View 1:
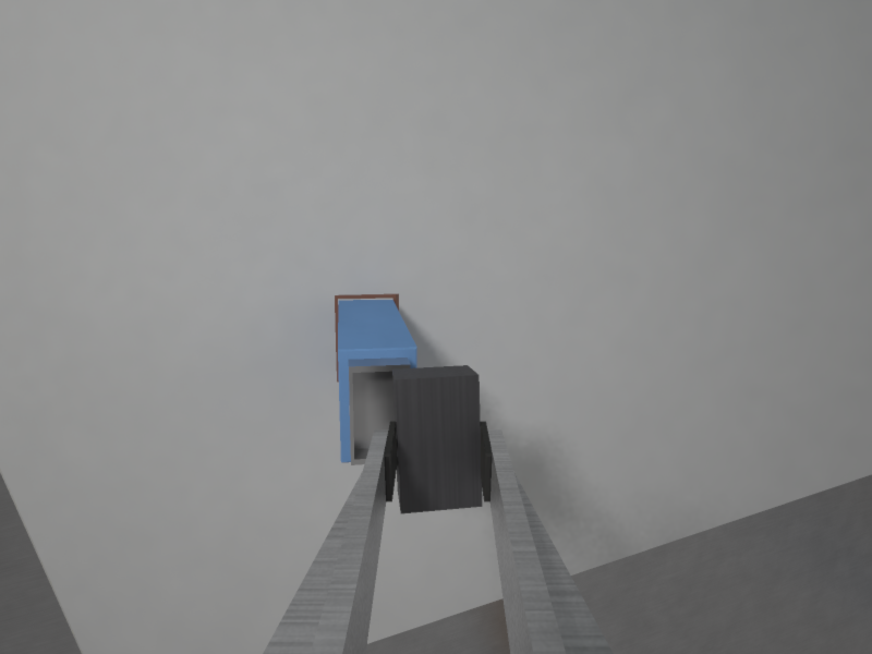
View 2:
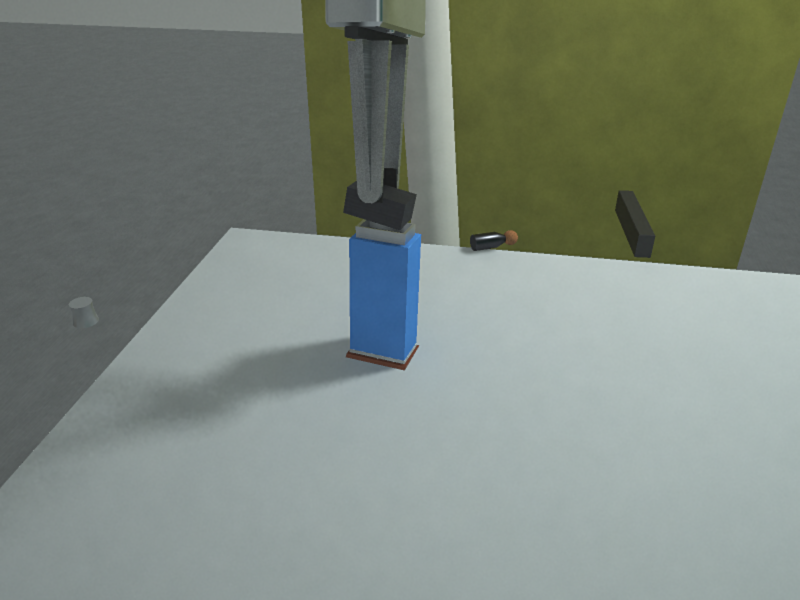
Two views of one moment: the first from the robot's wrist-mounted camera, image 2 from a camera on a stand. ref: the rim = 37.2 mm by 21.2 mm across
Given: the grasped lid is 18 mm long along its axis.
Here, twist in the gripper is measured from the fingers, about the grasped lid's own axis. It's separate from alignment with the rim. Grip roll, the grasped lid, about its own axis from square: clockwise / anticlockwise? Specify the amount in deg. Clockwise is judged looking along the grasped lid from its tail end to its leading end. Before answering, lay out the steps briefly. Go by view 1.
Across its leading end, its midline runs from [394, 430] to [469, 424]
Square in the fingers, that would run from [394, 428] to [469, 426]
So it's rolled about 2° anticlockwise
=> 2 degrees anticlockwise

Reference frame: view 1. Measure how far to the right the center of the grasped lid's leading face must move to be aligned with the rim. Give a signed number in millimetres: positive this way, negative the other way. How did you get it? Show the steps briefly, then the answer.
Leading end at [432, 427], rim at [380, 415]
Gap along the axis ≈ 12.6 mm
Pushed straight on, it lands at [426, 412]
Its miss has a component of 45.1 px to the right
Scale that way ≈ 2.82 px/mm
Offset = 45.1 / 2.82 = 16.0 mm
=> -16.0

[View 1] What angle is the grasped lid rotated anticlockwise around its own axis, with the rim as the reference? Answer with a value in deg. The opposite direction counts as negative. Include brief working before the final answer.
Across its leading end, its midline runs from [394, 430] to [469, 424]
Matched to the rim, that would run from [394, 429] to [469, 425]
So it's rolled about 2° anticlockwise
=> 2

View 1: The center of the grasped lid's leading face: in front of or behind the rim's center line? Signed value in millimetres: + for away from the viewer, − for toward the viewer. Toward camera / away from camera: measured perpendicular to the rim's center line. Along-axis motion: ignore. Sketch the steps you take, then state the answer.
View 1: leading end at [432, 427], rim at [380, 415]
View 2: leading end at [377, 216], rim at [385, 225]
Let g be the gap along the axis, d the offset away from view 1's camera, and s the offset to the right in view 1
s ≈ 16.0 mm
In view 1 it looks 7.3 mm out along the axis: 0.41 g + 0.91 d - 0.1 s = 7.3
In view 2 it looks 5.9 mm out along the axis: 0.93 g + 0.03 d - 0.37 s = 5.9
Solving: g = 12.6 mm, d = 4.1 mm
=> 4.1

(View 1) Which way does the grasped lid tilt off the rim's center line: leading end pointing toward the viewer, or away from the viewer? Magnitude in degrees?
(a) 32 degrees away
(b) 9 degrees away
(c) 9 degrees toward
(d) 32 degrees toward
b

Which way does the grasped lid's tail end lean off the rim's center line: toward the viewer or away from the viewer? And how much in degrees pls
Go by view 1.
9 degrees toward

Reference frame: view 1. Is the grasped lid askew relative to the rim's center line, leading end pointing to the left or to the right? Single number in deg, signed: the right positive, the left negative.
0
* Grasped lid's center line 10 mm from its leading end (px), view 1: [436, 436]
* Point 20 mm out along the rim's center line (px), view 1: [384, 441]
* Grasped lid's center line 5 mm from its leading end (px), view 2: [379, 209]
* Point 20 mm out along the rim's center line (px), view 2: [386, 198]
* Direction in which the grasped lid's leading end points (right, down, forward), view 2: [-0.19, 0.86, 0.47]
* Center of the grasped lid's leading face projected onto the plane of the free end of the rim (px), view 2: [377, 233]

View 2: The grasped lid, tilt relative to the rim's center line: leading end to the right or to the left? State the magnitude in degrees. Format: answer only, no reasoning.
9 degrees left

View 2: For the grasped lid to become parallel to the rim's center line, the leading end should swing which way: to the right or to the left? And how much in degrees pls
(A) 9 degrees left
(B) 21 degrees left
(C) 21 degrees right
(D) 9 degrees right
D

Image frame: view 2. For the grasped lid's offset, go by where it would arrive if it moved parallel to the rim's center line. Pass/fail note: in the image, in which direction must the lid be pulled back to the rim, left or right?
Right
